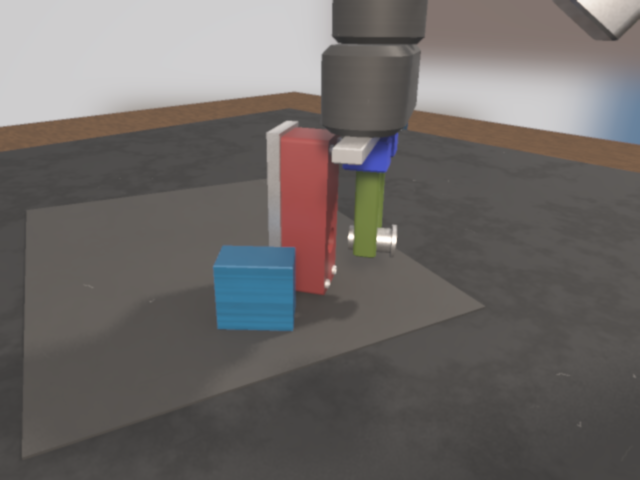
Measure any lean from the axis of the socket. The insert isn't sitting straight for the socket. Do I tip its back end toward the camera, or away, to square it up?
Toward
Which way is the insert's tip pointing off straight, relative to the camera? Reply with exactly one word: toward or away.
toward
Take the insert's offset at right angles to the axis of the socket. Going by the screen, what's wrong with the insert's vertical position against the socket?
It's high
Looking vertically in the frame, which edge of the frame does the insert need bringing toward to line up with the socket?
The bottom edge
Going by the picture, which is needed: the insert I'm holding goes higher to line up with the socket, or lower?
lower
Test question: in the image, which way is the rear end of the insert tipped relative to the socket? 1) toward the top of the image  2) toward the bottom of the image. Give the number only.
1
